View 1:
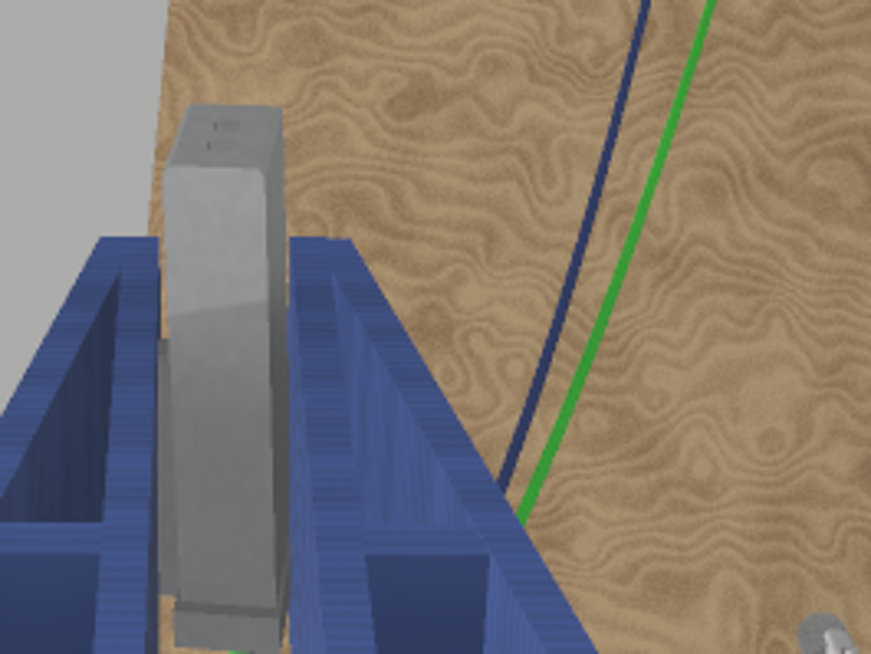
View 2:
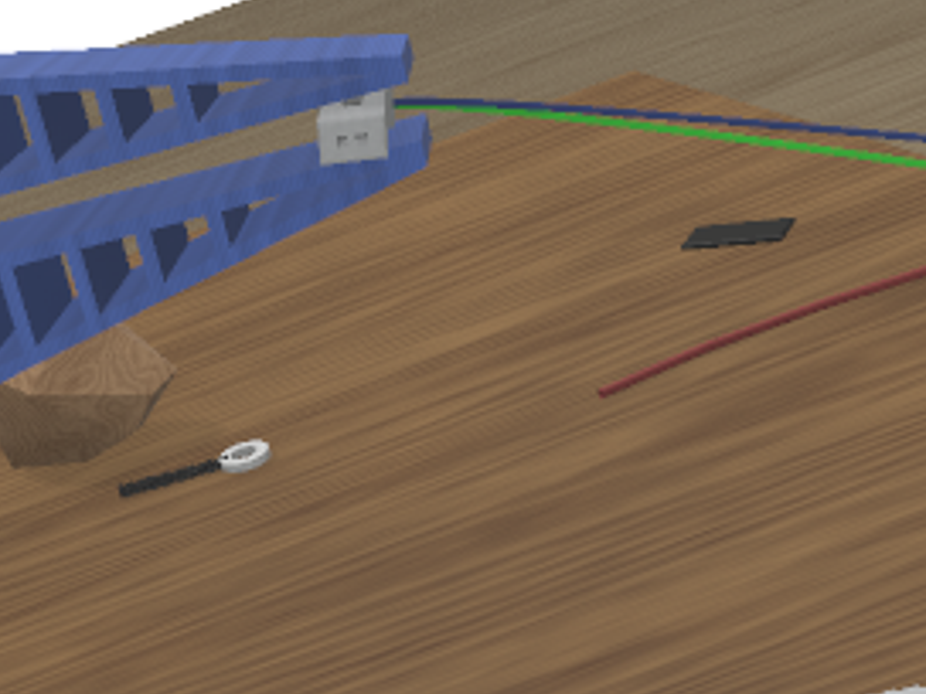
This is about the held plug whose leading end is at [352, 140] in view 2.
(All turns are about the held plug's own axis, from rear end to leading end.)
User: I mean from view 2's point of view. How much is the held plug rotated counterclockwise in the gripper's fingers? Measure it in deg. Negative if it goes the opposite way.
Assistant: -8.4
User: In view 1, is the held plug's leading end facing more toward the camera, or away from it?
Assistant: toward
